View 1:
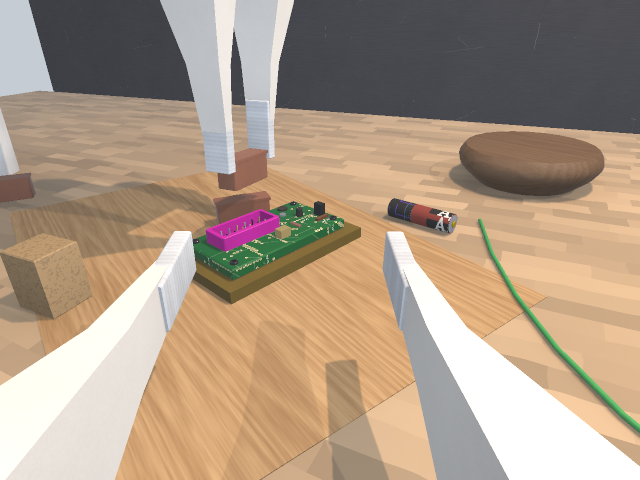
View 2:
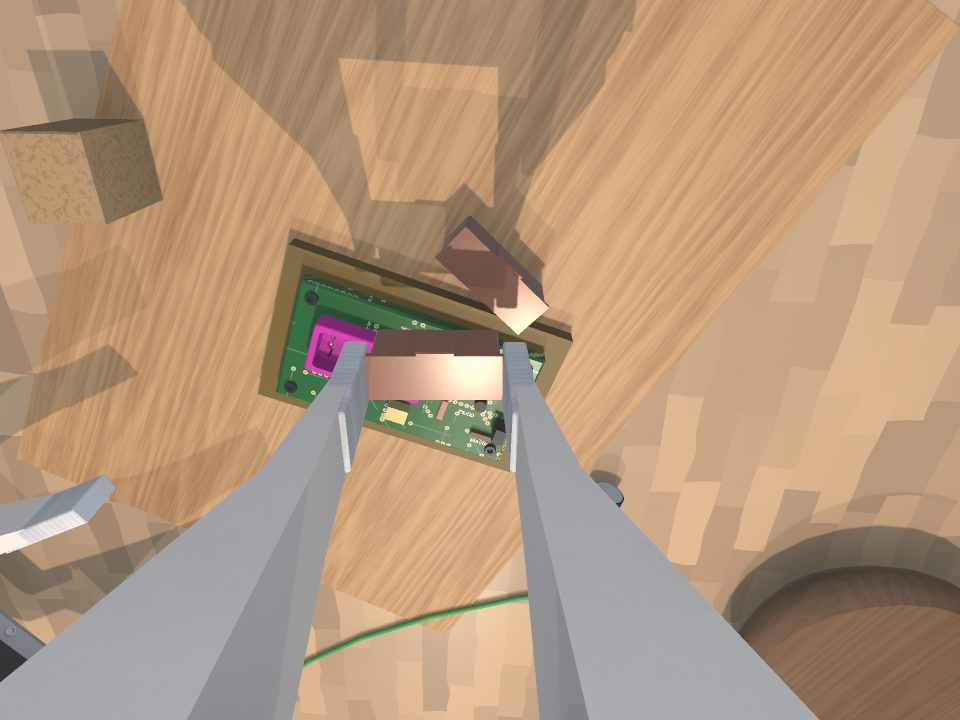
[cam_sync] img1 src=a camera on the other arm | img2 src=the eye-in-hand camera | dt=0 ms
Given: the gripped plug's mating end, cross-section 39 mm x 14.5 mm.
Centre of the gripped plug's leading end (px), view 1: (244, 182)
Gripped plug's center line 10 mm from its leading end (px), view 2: (436, 364)
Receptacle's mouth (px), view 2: (368, 365)
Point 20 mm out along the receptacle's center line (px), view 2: (355, 394)
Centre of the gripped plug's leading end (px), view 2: (437, 349)
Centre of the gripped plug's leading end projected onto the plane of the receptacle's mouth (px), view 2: (442, 328)
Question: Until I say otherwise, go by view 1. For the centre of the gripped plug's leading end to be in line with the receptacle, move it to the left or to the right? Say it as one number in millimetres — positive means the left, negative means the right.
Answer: 3
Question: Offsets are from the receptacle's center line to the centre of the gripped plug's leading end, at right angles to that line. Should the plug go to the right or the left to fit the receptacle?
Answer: It should go to the left.
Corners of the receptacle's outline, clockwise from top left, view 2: (319, 331), (425, 366), (413, 398), (311, 365)
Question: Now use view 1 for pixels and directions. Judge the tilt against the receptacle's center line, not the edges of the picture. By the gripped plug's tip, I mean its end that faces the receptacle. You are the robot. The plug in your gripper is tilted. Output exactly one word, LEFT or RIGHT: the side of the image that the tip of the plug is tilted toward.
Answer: LEFT
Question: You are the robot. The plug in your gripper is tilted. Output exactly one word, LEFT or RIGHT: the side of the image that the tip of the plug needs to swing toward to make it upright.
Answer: RIGHT
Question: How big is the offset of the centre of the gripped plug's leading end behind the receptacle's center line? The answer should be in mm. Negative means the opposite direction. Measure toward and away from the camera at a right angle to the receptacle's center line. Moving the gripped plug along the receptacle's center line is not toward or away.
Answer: 31
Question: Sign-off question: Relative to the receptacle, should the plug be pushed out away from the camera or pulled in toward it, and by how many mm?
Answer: In toward the camera, 31 mm
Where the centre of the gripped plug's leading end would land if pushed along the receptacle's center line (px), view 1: (246, 204)
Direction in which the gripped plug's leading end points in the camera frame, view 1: [-0.01, 0.92, 0.39]
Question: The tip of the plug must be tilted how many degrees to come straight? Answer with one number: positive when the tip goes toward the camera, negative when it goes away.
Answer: -3°
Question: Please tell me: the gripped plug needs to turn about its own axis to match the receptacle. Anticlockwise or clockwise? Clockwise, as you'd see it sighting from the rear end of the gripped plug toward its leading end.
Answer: Clockwise
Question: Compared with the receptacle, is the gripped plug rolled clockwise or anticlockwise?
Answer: Anticlockwise
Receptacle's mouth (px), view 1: (243, 222)
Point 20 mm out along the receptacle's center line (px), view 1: (240, 192)
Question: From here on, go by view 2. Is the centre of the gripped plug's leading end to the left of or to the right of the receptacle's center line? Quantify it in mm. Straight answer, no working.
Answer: 21 mm right
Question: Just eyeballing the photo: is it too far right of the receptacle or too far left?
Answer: It's too far right.
